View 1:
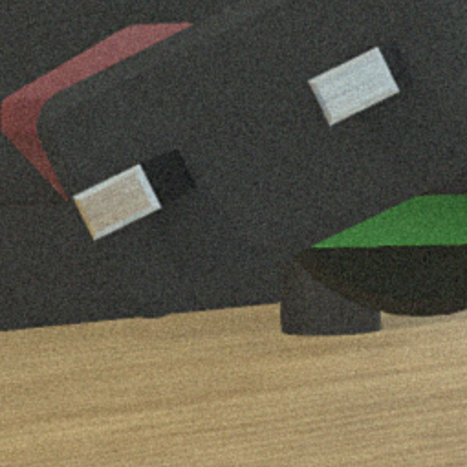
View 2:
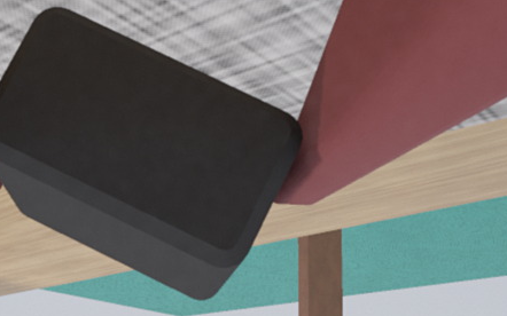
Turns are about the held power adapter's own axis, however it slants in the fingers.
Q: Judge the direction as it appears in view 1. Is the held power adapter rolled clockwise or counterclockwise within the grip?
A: counterclockwise

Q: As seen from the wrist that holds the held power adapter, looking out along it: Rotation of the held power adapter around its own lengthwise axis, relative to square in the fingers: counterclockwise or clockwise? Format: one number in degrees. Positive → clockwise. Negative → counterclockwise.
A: 24

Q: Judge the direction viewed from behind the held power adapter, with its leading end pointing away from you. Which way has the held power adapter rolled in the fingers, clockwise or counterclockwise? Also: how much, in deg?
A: clockwise, 24°

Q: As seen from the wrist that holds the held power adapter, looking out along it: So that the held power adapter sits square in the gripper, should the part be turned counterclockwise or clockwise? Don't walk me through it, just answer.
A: counterclockwise
